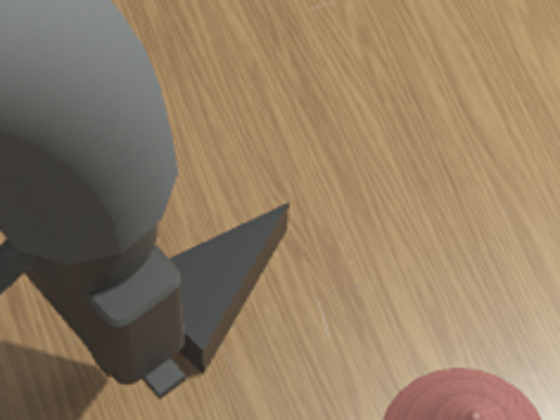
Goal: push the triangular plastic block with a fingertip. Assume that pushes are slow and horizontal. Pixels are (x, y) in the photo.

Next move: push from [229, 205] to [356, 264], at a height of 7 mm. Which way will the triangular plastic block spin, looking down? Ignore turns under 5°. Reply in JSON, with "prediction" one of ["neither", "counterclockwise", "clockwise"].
{"prediction": "clockwise"}
